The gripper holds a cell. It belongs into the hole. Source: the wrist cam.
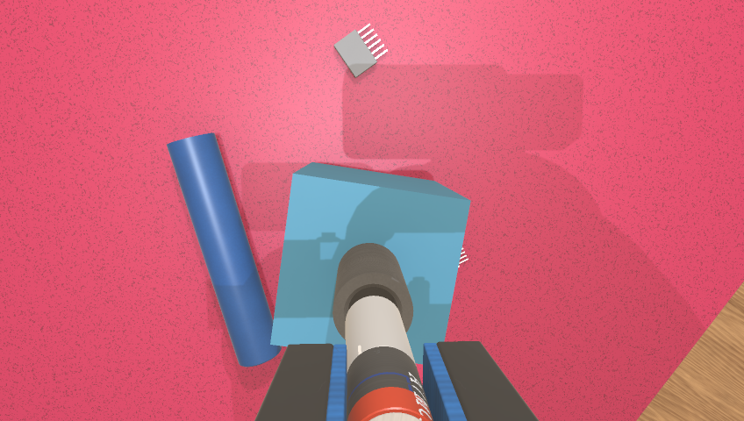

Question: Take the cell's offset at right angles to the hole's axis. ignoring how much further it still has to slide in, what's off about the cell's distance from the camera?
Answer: it's too close

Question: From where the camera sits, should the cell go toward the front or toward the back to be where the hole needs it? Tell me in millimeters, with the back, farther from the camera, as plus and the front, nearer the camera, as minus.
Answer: +11.8 mm
